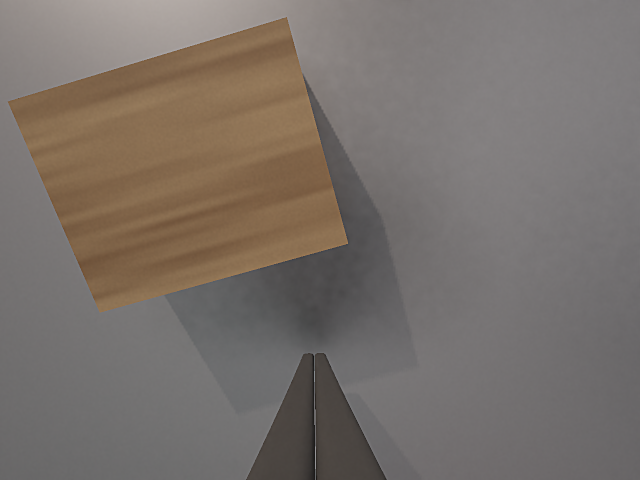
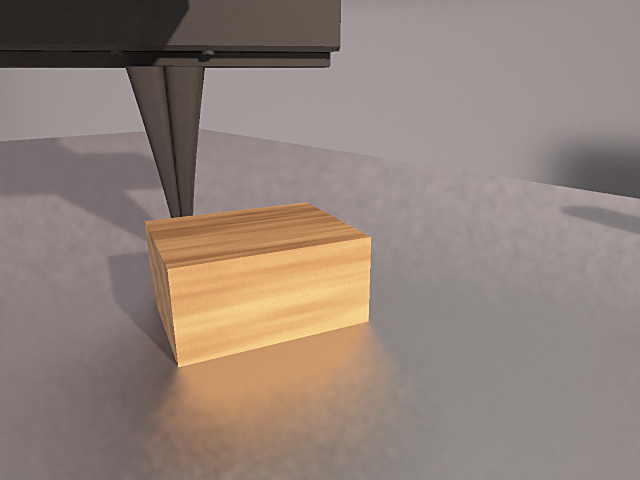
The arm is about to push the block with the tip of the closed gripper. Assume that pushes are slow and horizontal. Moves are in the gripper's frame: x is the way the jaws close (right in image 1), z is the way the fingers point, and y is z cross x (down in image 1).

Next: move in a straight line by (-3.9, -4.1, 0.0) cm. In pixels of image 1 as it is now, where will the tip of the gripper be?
(176, 245)

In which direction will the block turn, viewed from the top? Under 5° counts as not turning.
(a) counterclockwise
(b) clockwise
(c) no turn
b

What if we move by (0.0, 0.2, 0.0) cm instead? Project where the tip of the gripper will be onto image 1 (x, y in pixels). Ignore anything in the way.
(314, 376)

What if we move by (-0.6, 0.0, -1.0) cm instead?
(293, 391)
